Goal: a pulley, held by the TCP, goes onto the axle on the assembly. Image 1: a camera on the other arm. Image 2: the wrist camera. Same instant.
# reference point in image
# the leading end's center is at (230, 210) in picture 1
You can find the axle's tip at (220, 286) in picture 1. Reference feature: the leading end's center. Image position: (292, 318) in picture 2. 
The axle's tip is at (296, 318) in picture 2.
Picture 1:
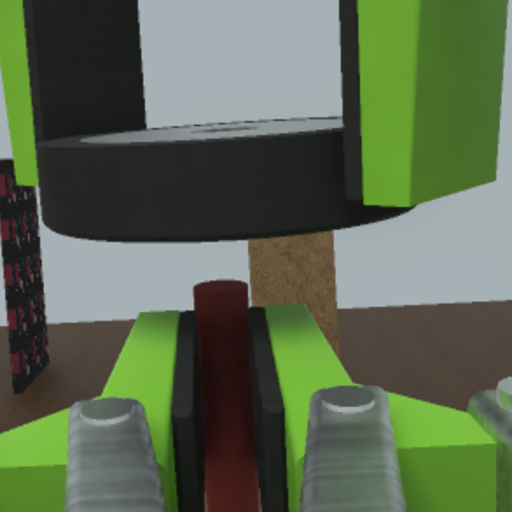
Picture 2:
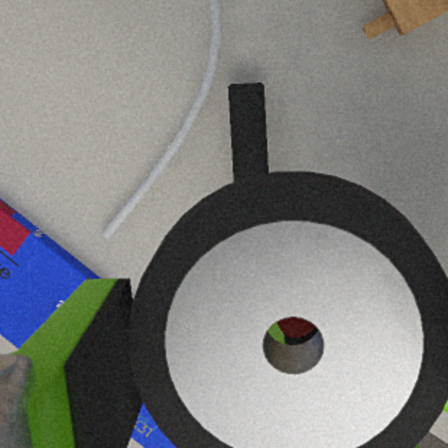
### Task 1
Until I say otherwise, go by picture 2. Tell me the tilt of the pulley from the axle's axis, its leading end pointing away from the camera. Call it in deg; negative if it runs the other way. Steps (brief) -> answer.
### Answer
If it were straight, the pulley would be seen about 22° from end-on
It's seen about 22° from end-on
Its tail end leans 22 - 22 = 0°
Answer: 0

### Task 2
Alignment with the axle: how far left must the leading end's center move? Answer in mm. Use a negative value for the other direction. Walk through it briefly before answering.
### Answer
Leading end at (292, 318), axle at (296, 318)
Gap along the axis ≈ 9.3 mm
Pushed straight on, it lands at (291, 298)
Its miss has a component of 4.0 px left
Scale that way ≈ 5.73 px/mm
Offset = 4.0 / 5.73 = 0.7 mm
Answer: -0.7

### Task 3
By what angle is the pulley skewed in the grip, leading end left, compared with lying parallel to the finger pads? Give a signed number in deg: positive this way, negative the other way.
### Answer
-1

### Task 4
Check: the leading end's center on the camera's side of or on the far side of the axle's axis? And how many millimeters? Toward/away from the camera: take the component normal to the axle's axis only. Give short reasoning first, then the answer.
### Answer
Picture 2: leading end at (292, 318), axle at (296, 318)
Picture 1: leading end at (230, 210), axle at (220, 286)
Let g be the gap along the axis, d the offset away from picture 2's camera, and s the offset to the right in picture 2
s ≈ -0.7 mm
In picture 2 it looks 0.0 mm out along the axis: 0.38 g + 0.93 d + 0.01 s = 0.0
In picture 1 it looks 9.8 mm out along the axis: 0.97 g - 0.18 d - 0.15 s = 9.8
Solving: g = 9.3 mm, d = -3.8 mm
Answer: Camera's side, 3.8 mm

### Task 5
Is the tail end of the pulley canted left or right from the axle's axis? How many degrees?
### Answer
Left, 1°

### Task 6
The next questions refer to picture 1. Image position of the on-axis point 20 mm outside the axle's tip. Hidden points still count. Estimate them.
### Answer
(211, 130)

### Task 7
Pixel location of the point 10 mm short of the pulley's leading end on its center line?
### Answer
(225, 133)

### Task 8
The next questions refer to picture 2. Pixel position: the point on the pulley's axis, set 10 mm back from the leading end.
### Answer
(293, 344)

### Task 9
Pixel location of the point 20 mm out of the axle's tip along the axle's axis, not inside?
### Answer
(301, 370)

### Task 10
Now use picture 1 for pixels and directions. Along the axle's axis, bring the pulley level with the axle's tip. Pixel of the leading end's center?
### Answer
(234, 279)

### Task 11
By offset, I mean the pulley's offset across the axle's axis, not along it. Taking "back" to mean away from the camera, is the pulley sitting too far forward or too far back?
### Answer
too far back
